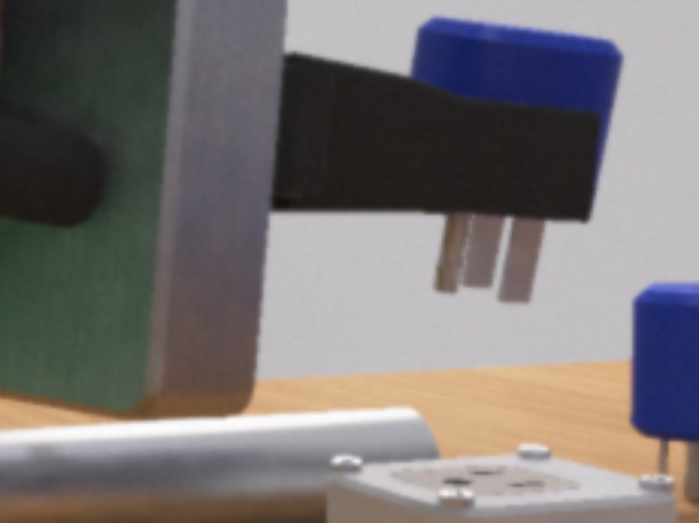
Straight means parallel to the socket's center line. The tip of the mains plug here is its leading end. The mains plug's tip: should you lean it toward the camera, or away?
toward
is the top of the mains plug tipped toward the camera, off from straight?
yes
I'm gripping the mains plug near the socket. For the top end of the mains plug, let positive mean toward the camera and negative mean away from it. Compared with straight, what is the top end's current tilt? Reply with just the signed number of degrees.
4
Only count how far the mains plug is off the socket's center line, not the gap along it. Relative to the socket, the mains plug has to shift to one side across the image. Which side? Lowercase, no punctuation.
right
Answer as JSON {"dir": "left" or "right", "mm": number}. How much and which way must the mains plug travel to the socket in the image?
{"dir": "right", "mm": 3}
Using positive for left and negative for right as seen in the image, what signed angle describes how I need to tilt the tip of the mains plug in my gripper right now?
-9°
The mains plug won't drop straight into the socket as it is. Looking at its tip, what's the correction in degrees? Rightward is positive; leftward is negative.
+9°
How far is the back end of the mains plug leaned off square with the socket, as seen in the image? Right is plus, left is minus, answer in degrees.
9°
